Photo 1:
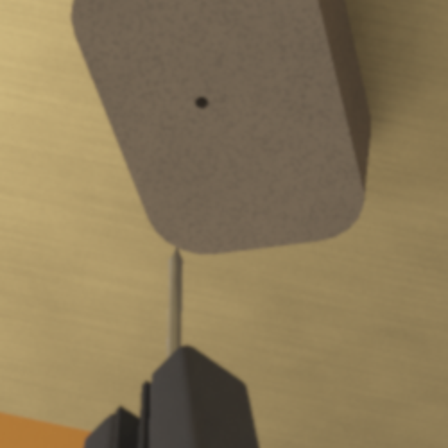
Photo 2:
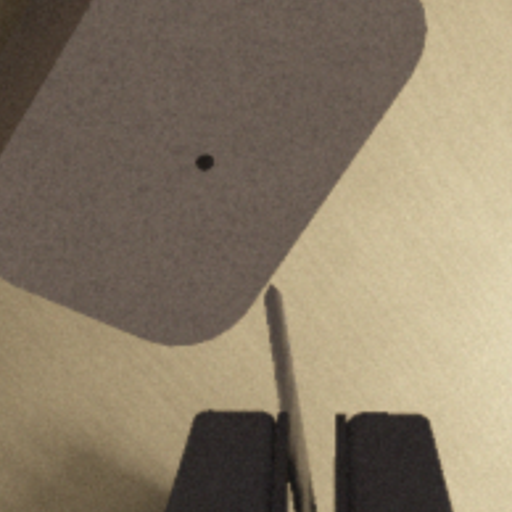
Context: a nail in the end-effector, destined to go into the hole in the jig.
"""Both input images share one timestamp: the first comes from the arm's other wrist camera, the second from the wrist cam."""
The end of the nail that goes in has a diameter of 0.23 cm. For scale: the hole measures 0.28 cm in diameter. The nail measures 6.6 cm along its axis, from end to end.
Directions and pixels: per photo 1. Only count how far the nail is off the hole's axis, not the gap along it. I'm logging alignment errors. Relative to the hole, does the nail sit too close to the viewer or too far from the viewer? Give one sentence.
It sits too far from the viewer.

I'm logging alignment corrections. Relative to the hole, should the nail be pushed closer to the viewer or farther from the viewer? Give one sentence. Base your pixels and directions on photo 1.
It should be pushed closer to the viewer.

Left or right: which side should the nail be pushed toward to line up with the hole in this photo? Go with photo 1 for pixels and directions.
left

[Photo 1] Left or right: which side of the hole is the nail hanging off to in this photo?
right

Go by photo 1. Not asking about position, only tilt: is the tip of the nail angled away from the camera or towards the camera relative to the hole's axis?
Away

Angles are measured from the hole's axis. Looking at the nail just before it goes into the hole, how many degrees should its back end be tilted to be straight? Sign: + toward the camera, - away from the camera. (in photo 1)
-5°

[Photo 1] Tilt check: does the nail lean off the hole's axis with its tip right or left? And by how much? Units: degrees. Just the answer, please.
Left, 8°

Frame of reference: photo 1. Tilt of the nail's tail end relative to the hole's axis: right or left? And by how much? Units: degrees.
Right, 8°

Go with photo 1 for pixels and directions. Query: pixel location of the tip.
(176, 248)

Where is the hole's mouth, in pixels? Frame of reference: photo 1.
(201, 102)

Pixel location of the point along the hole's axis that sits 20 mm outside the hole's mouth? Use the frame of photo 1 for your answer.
(184, 165)

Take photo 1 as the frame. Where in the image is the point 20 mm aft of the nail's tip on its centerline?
(174, 325)

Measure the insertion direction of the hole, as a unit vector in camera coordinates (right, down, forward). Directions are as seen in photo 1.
[0.17, -0.72, 0.67]

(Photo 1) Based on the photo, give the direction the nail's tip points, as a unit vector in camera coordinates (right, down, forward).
[0.01, -0.69, 0.72]

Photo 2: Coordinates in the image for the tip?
(270, 284)

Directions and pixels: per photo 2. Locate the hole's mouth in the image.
(205, 162)

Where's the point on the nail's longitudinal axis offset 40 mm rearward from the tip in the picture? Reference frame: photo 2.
(297, 461)

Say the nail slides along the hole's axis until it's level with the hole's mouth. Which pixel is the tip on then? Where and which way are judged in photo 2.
(213, 141)

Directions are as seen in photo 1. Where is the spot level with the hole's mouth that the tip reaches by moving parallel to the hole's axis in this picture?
(210, 117)
